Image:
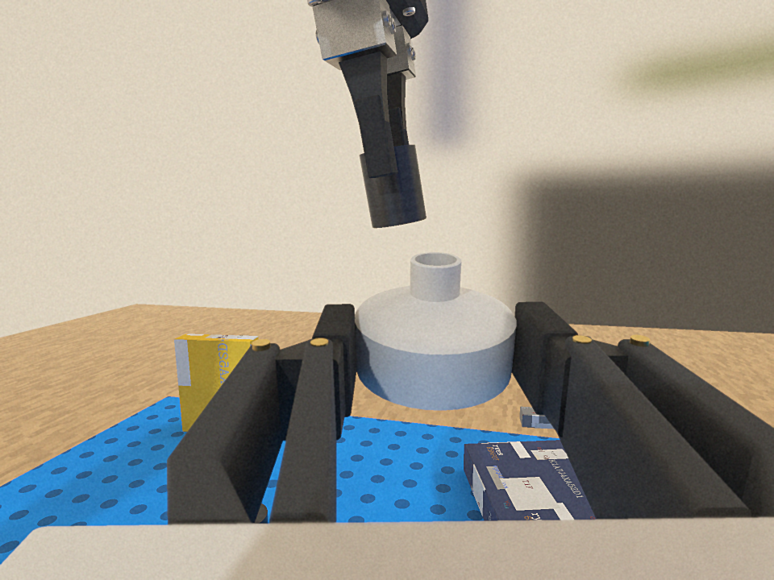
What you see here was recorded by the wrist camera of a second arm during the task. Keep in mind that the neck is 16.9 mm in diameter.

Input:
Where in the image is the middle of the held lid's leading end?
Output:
[399, 223]
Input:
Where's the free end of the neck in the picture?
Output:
[435, 259]
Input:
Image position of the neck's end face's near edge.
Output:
[436, 267]
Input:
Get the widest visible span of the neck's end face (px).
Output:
51
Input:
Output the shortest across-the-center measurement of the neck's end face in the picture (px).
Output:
15
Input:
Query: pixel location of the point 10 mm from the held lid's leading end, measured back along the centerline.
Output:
[395, 198]
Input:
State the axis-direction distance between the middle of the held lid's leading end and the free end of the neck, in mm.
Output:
2.6
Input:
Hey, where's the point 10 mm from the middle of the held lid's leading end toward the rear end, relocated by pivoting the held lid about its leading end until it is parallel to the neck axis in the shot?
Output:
[399, 198]
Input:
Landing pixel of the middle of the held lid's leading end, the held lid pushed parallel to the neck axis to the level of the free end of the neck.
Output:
[399, 229]
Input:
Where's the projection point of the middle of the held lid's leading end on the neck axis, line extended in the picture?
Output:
[436, 251]
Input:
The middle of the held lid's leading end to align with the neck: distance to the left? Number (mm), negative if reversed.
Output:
-13.5
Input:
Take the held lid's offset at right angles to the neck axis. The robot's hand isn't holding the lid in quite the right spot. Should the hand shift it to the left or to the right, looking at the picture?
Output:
It should shift it to the right.
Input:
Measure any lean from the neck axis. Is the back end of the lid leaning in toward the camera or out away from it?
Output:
away
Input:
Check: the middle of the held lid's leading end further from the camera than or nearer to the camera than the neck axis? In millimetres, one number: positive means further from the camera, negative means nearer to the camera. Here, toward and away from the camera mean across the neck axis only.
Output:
40.7
